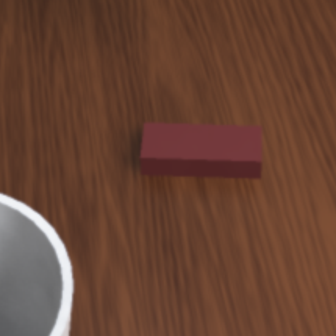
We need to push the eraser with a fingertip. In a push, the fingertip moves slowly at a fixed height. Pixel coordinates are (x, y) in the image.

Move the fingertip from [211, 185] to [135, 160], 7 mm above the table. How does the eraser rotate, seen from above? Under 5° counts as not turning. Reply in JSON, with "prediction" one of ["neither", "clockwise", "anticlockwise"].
{"prediction": "clockwise"}
